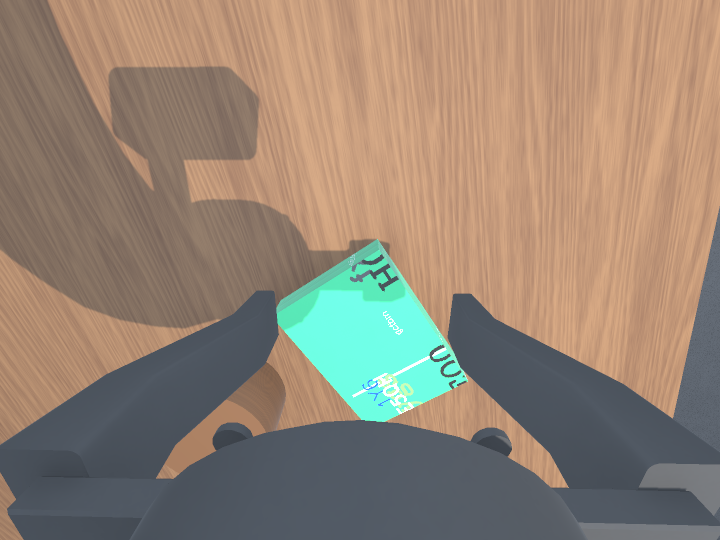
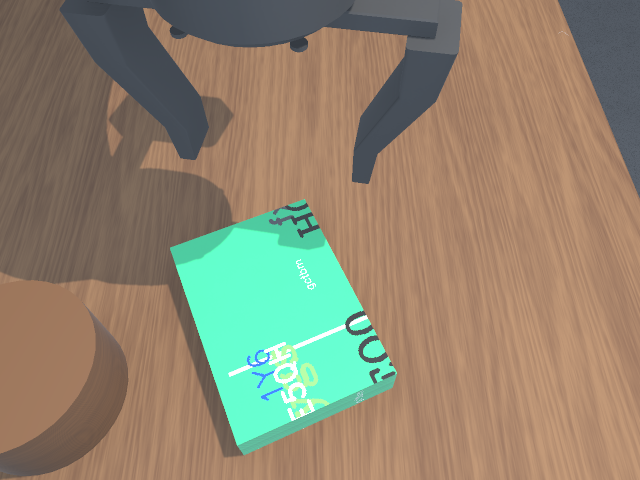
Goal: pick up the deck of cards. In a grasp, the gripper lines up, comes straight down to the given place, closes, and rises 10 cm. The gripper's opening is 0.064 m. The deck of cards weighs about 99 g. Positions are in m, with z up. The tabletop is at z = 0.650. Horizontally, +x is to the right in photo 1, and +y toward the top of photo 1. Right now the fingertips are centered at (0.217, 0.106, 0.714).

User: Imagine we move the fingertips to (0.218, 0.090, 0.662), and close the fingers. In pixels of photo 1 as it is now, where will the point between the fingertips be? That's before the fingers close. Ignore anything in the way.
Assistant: (365, 293)

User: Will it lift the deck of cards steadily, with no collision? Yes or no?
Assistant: No
